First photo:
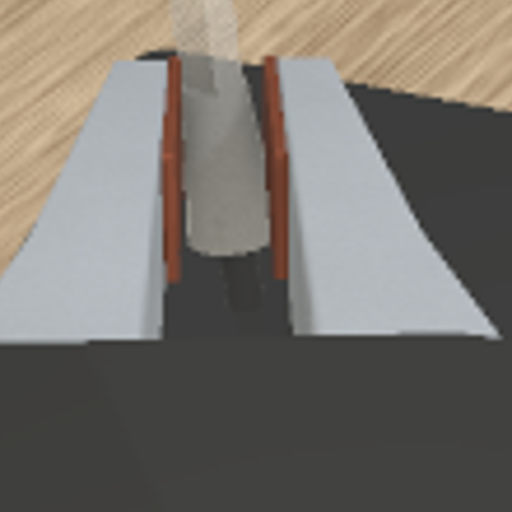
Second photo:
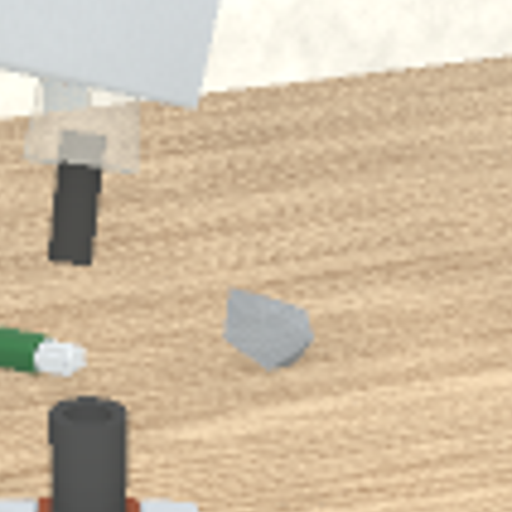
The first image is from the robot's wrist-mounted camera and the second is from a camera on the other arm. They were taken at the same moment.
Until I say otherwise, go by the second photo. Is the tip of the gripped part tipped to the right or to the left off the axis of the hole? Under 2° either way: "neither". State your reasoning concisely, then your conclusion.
Tip at x=69, y=263
10 mm back along its center line: x=80, y=160
If it were straight, that would be at x=69, y=163
The difference has a component of 11.5 px to the right
At about 10.25 px/mm, that's 11.5 / 10.25 = 1.1 mm
Its back end leans asin(1.1 / 10) = 6° that way, so its tip points to the left
=> Left
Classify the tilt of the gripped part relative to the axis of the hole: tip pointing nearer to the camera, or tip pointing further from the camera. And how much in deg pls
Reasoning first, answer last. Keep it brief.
If it were straight, the gripped part would be seen about 71° from end-on
It's seen about 89° from end-on
Its back end leans 89 - 71 = 18° further from the camera, so its tip points nearer to the camera
=> Nearer, 18°
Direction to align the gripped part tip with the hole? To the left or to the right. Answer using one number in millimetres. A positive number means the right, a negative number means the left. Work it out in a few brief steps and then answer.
Tip at x=69, y=263, hole at x=88, y=412
Gap along the axis ≈ 15.7 mm
Pushed straight in, it lands at x=70, y=408
Its miss has a component of 18.2 px to the left
Scale that way ≈ 9.5 px/mm
Offset = 18.2 / 9.5 = 1.9 mm
=> 1.9
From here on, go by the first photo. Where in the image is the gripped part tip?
x=245, y=303
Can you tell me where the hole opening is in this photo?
x=263, y=386
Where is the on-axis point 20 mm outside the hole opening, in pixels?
x=264, y=276
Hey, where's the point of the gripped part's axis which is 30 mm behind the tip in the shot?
x=210, y=70
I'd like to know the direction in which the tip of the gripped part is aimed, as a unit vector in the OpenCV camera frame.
[0.12, 0.92, 0.37]
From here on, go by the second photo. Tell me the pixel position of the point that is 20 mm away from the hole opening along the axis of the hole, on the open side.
x=88, y=225
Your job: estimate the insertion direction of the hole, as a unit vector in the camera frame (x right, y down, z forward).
[-0.01, 0.85, 0.52]
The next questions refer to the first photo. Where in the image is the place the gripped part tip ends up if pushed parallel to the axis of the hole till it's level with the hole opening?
x=246, y=389
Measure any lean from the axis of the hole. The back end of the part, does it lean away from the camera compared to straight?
Yes
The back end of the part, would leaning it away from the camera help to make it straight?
No
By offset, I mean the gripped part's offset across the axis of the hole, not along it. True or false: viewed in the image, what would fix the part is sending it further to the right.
True
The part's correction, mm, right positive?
2.2 mm
